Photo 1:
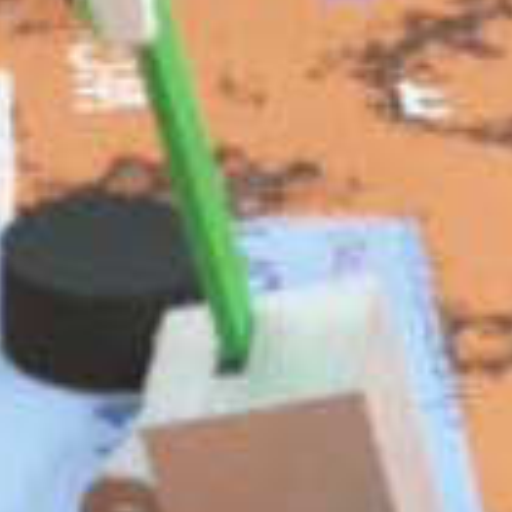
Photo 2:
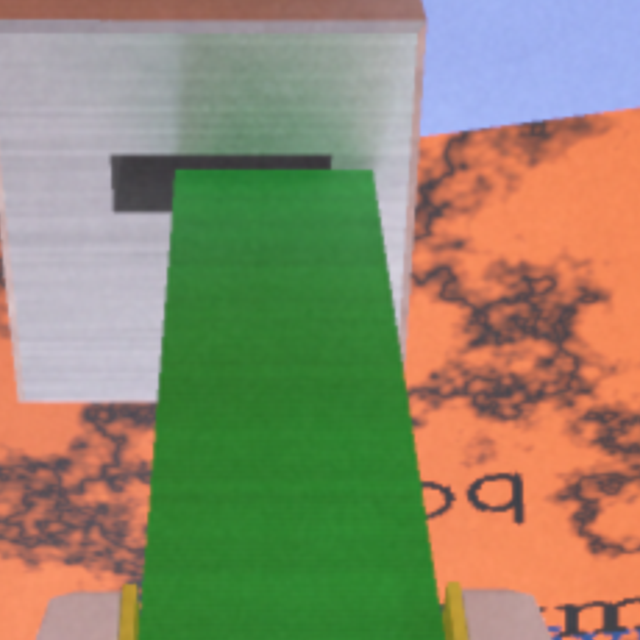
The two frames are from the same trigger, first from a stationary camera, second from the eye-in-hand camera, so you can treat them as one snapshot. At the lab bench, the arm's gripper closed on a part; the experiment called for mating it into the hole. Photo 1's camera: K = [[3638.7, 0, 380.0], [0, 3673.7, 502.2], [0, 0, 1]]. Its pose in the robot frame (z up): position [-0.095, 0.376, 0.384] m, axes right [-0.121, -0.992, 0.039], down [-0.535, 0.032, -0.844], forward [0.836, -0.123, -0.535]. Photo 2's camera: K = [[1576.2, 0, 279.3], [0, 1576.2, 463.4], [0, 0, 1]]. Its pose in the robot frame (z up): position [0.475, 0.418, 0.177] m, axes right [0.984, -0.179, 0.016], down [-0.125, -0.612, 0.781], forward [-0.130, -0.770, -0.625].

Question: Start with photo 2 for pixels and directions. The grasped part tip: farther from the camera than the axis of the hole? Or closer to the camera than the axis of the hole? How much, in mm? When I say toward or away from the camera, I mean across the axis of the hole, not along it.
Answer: 0.4 mm farther
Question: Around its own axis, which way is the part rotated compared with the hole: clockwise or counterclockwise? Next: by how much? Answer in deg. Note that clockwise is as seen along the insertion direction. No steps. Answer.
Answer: 0°
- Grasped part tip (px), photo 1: (238, 331)
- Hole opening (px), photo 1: (234, 346)
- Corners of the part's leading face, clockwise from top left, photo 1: (233, 308), (254, 304), (243, 356), (222, 359)
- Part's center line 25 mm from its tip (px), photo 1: (202, 206)
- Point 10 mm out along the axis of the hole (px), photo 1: (219, 297)
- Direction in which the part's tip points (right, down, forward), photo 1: [0.23, 0.83, 0.50]
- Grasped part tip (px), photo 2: (274, 187)
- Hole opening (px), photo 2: (221, 183)
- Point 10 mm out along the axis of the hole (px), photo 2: (220, 234)
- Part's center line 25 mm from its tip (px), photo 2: (279, 327)
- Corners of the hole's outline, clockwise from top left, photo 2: (109, 154), (332, 154), (330, 212), (113, 213)
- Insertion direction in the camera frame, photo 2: [-0.02, -0.59, 0.81]
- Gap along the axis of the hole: 0.1 mm
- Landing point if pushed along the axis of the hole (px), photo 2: (274, 187)
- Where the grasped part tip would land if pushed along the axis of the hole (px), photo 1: (238, 332)
